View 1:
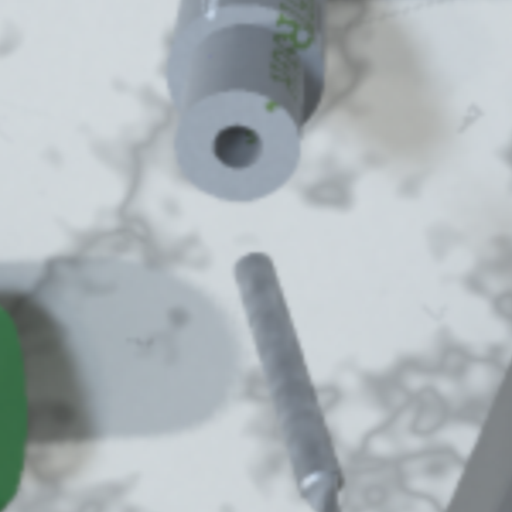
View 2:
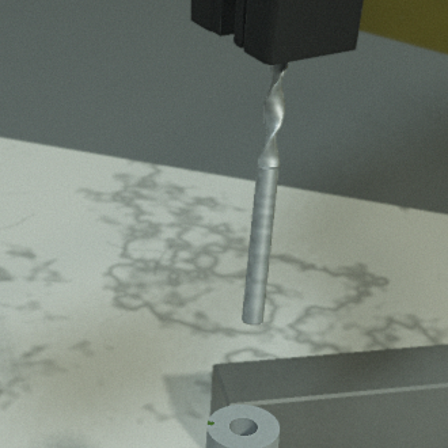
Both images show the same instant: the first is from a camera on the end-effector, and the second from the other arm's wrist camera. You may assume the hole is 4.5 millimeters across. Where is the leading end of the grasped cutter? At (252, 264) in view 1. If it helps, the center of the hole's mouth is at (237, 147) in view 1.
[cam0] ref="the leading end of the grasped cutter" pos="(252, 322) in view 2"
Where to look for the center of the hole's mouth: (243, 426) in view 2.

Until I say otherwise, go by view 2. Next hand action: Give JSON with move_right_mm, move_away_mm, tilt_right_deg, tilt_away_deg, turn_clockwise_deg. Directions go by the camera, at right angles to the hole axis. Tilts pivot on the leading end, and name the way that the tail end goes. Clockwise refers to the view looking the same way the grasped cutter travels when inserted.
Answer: {"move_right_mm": -0.2, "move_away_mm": -2.6, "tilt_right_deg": -2, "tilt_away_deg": -19, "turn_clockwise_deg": 0}
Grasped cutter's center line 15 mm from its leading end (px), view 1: (294, 398)
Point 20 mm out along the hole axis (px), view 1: (224, 266)
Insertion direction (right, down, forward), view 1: [-0.03, -0.45, 0.89]
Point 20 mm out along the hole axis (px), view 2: (251, 317)
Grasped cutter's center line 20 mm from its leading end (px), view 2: (265, 191)
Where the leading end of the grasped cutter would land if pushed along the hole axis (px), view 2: (245, 416)
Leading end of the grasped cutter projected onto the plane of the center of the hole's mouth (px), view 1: (261, 162)
